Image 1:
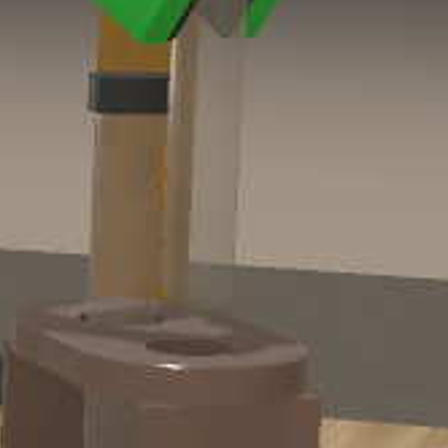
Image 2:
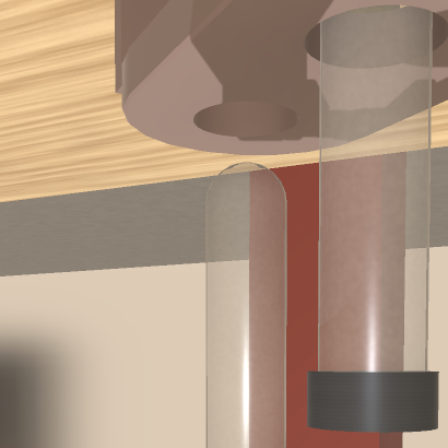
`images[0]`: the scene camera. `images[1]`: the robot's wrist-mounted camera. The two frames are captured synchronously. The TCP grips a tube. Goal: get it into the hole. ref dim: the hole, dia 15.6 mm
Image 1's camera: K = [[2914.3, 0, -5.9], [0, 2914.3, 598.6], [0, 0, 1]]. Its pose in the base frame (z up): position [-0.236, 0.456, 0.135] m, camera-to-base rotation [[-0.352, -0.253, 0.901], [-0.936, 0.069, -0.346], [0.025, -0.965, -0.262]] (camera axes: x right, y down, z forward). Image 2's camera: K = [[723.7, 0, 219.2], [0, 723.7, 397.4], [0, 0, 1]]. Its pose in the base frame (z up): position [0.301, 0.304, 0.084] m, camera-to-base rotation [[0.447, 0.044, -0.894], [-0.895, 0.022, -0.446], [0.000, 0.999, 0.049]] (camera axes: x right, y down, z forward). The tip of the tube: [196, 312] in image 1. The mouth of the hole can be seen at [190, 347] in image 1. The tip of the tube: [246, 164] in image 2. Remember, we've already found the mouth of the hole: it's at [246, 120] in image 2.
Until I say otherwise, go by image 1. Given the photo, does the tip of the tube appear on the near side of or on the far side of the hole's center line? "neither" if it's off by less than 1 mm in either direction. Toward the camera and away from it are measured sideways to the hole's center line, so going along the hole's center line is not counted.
neither
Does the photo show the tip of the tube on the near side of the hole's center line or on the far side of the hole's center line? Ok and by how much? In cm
near side, 0.04 cm
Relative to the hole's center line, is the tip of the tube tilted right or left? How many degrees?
0.0°
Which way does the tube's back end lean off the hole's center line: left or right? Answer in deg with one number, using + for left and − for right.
0.0
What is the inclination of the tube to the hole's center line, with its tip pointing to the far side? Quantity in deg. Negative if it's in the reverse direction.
0.0
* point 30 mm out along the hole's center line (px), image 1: [198, 168]
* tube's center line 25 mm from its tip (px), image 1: [202, 162]
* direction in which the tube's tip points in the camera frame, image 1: [-0.03, 0.96, 0.26]
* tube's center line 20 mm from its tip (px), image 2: [246, 299]
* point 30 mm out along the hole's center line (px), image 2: [245, 325]
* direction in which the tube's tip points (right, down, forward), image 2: [0.00, -1.00, -0.05]
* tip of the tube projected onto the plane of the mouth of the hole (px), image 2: [246, 122]
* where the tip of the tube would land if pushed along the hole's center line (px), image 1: [194, 348]
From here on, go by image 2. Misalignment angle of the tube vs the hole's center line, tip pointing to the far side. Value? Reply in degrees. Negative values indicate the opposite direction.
0.0
